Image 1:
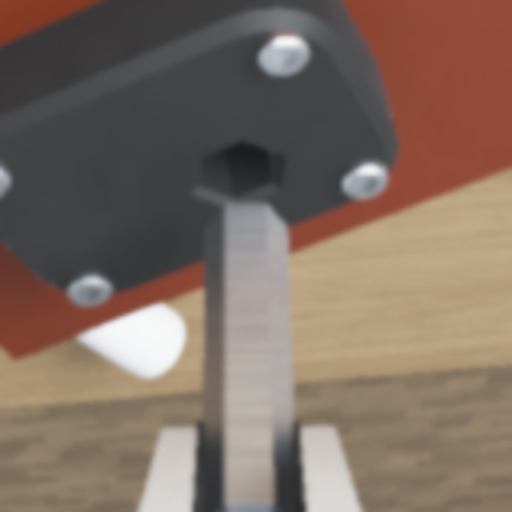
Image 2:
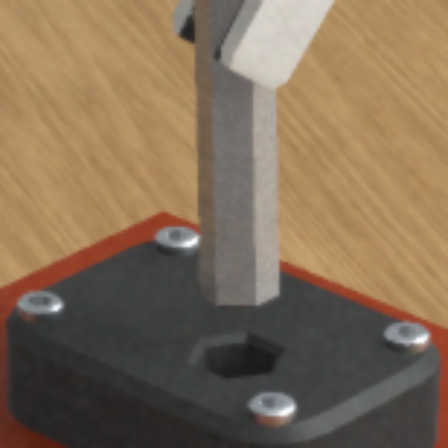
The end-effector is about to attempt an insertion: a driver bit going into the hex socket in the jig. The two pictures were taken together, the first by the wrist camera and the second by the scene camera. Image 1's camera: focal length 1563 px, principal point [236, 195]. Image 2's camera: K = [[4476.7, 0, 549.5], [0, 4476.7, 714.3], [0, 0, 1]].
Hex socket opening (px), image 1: [238, 175]
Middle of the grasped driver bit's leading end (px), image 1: [245, 224]
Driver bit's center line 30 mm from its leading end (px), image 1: [248, 463]
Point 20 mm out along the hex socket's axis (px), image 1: [264, 321]
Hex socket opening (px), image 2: [237, 355]
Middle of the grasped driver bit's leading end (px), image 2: [239, 298]
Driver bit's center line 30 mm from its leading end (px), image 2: [235, 42]
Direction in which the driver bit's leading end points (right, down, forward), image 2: [-0.01, 0.90, 0.43]
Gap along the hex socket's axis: 7 mm
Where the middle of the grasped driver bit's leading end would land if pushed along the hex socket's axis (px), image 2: [239, 354]
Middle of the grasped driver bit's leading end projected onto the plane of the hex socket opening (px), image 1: [237, 174]
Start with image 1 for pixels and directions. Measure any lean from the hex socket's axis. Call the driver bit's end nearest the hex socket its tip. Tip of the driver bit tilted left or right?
Right
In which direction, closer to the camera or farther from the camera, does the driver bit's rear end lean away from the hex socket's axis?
Closer
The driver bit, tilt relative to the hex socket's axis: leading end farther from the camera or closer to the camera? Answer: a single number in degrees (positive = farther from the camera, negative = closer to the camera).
+2
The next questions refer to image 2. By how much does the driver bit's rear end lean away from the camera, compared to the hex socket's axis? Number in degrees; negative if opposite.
+7
